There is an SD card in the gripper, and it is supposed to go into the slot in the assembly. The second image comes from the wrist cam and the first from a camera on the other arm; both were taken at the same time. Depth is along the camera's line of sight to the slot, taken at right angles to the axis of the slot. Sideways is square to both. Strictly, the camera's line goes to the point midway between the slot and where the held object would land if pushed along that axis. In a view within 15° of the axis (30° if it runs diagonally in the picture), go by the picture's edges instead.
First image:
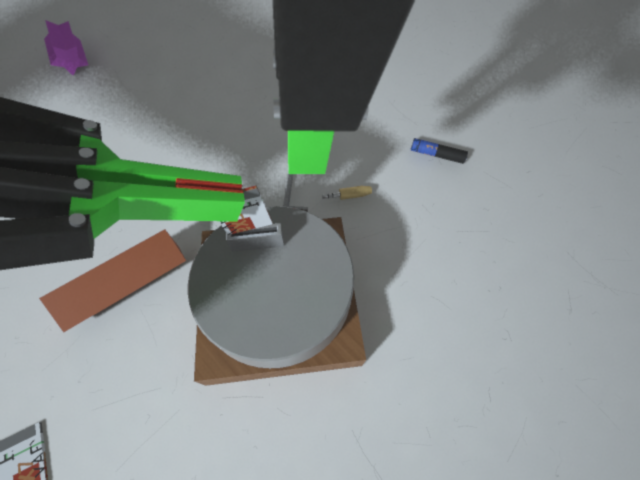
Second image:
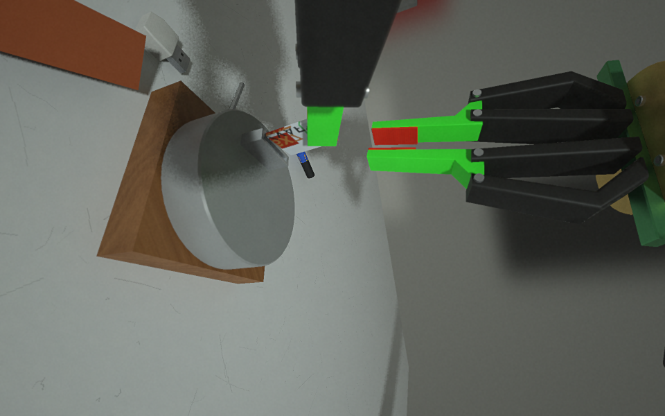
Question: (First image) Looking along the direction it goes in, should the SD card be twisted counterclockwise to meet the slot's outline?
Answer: No.

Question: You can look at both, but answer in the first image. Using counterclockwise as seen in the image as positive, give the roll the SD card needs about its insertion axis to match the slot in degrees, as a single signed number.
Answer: -6

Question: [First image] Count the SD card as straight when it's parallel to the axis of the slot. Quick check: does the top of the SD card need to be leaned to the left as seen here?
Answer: No.

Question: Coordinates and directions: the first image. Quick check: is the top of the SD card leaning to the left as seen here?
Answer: Yes.

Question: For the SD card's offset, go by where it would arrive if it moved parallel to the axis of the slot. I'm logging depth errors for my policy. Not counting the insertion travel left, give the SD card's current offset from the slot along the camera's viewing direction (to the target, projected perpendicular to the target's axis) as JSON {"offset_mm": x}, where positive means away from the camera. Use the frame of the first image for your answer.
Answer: {"offset_mm": 1}

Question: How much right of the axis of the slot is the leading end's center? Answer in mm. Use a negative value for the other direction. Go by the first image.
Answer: -1

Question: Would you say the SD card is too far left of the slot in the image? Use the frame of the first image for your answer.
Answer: Yes
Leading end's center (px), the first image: (250, 228)
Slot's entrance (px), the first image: (253, 231)
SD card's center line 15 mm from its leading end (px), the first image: (241, 213)
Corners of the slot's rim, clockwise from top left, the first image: (230, 231), (276, 226), (277, 231), (230, 236)
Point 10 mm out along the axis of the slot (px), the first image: (250, 221)
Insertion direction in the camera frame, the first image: [0.01, 0.48, 0.88]
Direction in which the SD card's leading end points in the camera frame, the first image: [0.10, 0.46, 0.88]
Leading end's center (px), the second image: (278, 145)
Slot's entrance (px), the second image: (276, 148)
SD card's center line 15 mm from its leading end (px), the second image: (301, 137)
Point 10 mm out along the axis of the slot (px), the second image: (292, 144)
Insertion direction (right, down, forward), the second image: [-0.94, 0.15, 0.31]
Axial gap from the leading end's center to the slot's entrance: 2 mm
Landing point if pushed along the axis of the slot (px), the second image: (275, 145)
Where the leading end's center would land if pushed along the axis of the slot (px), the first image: (251, 230)

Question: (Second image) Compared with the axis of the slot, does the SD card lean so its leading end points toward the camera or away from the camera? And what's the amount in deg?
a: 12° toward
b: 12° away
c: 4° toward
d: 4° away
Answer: d

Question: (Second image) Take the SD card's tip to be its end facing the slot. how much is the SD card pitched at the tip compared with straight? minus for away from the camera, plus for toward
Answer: -4°

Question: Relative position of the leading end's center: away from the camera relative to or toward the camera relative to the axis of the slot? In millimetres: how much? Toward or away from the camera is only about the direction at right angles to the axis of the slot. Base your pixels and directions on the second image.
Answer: Toward, 1 mm
